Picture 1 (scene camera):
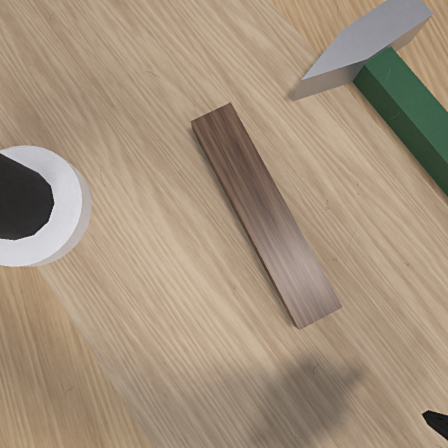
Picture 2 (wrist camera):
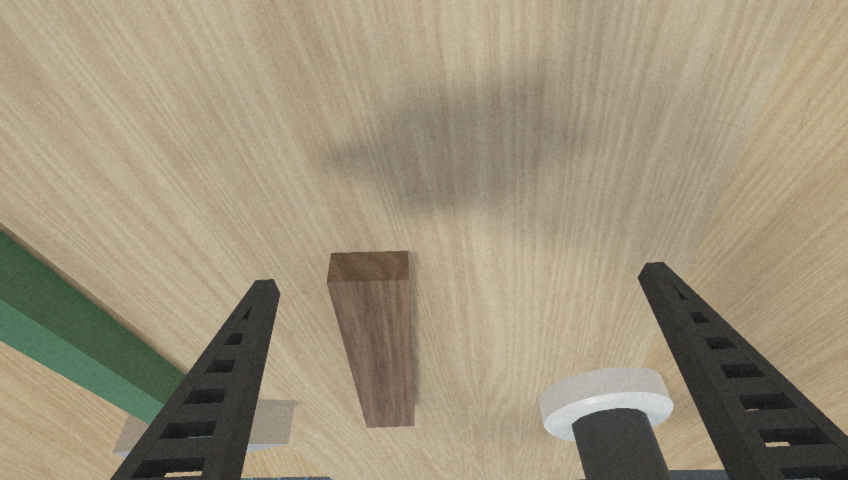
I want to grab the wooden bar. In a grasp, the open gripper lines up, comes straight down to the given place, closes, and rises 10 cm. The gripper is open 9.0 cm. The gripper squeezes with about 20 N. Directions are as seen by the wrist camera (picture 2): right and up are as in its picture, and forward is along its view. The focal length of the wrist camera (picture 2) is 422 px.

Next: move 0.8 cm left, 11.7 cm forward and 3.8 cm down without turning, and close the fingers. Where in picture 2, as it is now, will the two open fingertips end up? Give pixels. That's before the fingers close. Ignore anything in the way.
(339, 335) and (511, 327)

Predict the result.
It's held firmly, and lifts cleanly.

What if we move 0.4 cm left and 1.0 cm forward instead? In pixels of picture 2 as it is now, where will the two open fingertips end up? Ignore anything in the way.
(273, 282) and (606, 267)

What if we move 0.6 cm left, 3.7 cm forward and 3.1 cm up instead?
(299, 182) and (567, 171)

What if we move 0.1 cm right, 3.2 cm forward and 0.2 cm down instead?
(314, 280) and (592, 268)

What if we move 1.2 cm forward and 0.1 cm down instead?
(291, 285) and (619, 270)
